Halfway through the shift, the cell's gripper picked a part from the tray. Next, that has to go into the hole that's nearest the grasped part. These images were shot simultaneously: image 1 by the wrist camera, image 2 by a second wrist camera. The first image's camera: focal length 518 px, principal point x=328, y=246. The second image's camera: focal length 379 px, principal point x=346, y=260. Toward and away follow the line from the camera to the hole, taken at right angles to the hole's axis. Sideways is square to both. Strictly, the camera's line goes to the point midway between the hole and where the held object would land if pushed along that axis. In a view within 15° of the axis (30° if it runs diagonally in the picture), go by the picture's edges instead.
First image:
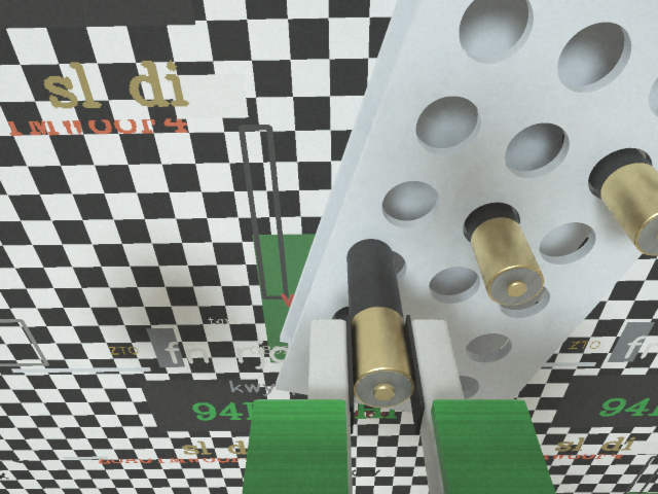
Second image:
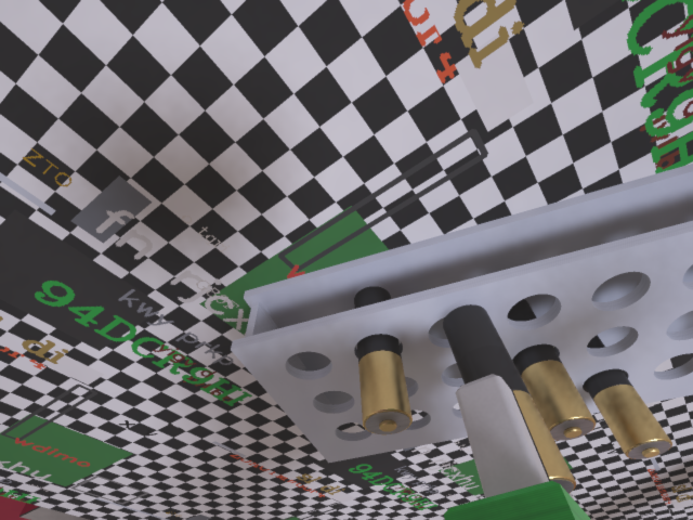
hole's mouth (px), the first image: x=380, y=269
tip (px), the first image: x=369, y=256
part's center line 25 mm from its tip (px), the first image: x=375, y=313
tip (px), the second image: x=464, y=320
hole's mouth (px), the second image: x=453, y=332
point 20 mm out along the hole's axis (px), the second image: x=471, y=386
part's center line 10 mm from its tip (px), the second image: x=476, y=345
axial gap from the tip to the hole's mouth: 0.5 mm
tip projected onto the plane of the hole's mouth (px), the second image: x=464, y=319
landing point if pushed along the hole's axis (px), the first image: x=369, y=255
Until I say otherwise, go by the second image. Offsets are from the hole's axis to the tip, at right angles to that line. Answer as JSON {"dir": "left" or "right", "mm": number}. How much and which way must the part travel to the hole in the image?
{"dir": "left", "mm": 4.6}
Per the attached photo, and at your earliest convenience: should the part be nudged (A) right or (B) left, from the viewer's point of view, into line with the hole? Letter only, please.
B
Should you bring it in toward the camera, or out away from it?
Out away from it
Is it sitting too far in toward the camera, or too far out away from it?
Too far in toward the camera
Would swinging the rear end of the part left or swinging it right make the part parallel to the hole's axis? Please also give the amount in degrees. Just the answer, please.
left, 3.1°
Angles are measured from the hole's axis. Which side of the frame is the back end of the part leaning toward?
Right
